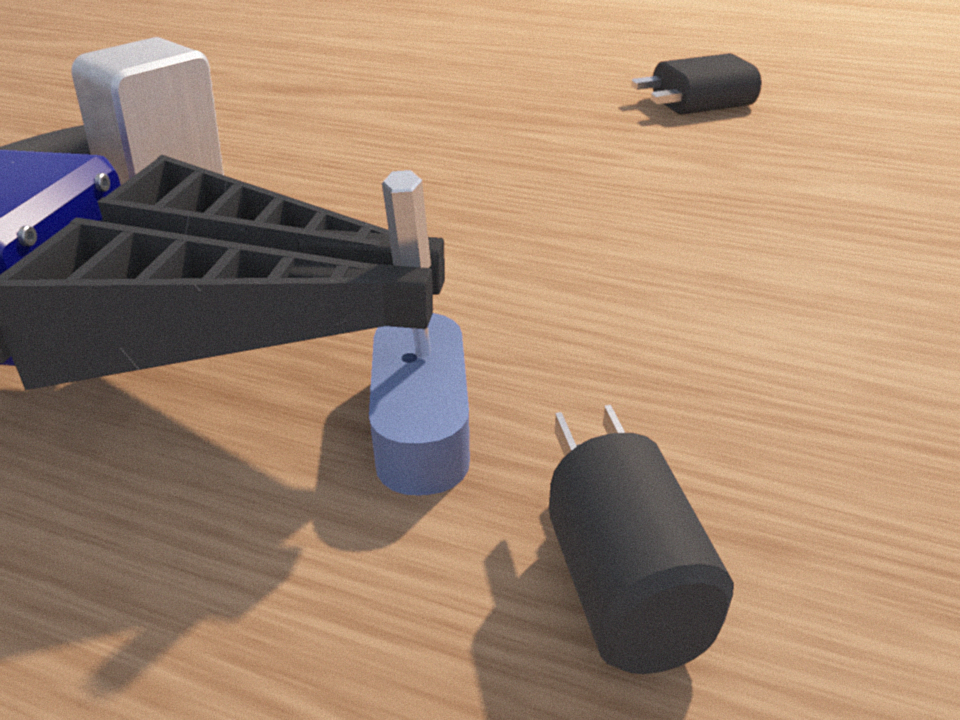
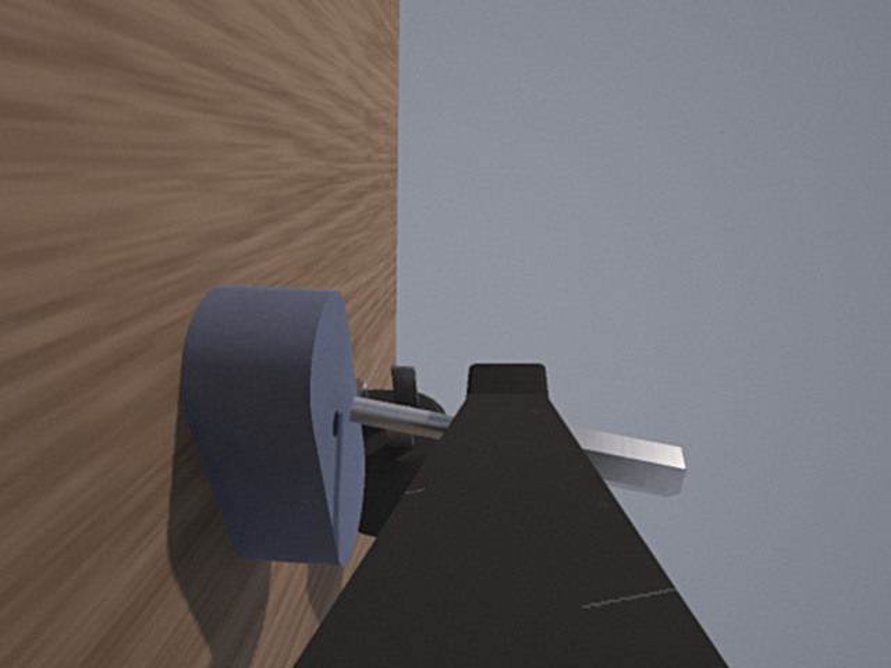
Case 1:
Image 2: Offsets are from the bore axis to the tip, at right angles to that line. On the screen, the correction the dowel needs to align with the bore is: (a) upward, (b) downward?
(b) downward
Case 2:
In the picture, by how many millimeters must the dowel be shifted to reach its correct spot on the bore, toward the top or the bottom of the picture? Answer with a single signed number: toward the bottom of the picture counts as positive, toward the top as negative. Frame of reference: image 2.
+3 mm
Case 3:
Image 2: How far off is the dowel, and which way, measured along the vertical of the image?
3 mm toward the top
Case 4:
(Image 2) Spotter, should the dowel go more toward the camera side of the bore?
Yes
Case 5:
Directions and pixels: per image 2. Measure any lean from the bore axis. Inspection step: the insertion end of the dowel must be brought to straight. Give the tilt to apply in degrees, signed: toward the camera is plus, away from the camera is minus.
-5°
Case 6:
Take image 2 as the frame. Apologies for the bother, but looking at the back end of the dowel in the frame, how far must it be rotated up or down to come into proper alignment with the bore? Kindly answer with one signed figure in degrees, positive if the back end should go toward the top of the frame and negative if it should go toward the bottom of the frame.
+8°
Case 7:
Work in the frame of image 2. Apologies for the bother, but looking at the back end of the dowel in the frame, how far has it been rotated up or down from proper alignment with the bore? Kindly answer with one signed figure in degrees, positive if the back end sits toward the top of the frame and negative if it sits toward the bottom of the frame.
-8°
